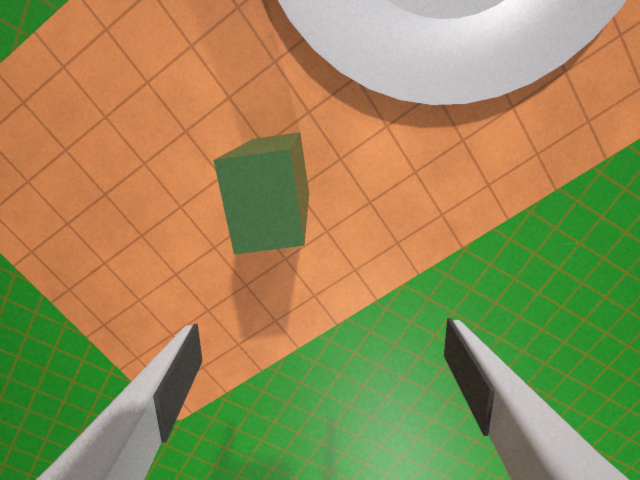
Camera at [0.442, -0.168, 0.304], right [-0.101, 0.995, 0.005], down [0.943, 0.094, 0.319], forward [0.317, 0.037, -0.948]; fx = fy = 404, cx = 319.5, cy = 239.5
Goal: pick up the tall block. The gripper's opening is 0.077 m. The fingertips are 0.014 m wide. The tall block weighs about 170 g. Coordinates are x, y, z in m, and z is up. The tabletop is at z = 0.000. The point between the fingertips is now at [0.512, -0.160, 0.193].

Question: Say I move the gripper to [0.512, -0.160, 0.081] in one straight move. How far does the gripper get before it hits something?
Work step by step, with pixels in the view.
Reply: Path of the gripper's tip: [322, 339] to [320, 232]
Height above the table: 0.193 m to 0.081 m
After 0.075 m, a finger hits the tall block at [240, 244].
Answer: About 0.075 m

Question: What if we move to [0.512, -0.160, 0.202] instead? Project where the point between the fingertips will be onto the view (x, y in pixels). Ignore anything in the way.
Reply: [323, 355]

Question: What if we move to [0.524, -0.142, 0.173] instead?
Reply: [365, 342]

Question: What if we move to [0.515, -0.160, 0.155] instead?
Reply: [320, 295]

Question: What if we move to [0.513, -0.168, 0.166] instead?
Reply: [300, 300]
